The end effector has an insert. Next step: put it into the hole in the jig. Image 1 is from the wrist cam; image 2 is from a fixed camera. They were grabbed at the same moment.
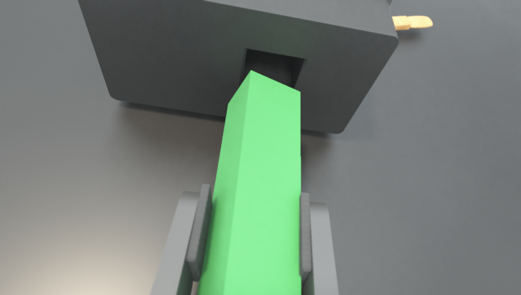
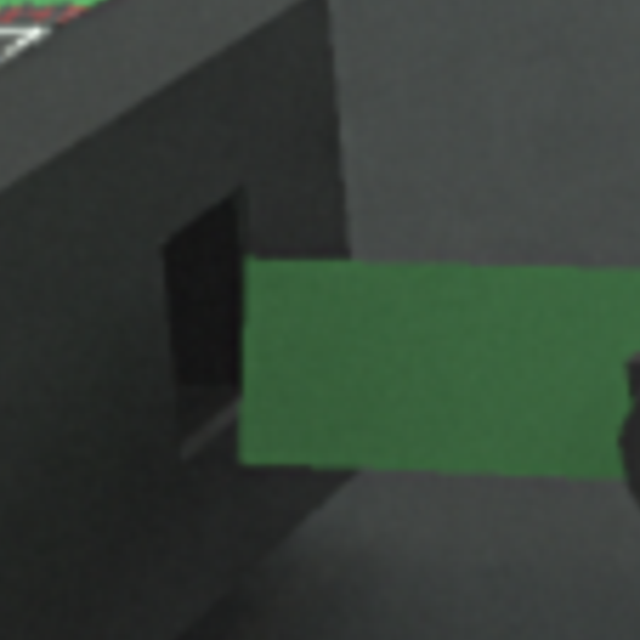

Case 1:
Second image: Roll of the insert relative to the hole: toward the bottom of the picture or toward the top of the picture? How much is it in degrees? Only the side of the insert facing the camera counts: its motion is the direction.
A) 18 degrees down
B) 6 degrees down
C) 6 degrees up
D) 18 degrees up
D
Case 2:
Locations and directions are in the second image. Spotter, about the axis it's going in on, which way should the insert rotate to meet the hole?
Counterclockwise
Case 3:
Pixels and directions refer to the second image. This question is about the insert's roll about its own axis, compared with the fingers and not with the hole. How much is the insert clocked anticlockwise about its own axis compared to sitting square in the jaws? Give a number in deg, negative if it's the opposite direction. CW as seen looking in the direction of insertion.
-25
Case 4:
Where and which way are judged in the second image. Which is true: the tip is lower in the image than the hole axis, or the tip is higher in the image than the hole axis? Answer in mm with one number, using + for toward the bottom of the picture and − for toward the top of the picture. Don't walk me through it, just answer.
3.6
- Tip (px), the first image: (263, 98)
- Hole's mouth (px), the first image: (270, 77)
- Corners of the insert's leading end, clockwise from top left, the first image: (250, 70), (300, 91), (273, 121), (228, 103)
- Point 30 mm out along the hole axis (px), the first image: (265, 150)
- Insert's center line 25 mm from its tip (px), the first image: (257, 161)
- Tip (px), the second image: (281, 362)
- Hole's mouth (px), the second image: (214, 319)
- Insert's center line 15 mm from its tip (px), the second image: (437, 368)
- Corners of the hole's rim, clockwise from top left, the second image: (165, 248), (243, 193), (260, 387), (184, 450)
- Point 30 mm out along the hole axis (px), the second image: (527, 329)
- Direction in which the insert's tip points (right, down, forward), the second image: [-0.92, 0.02, 0.39]
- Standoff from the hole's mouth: 6.8 mm
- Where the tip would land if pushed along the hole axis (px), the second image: (211, 360)
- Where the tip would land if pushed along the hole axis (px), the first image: (264, 83)
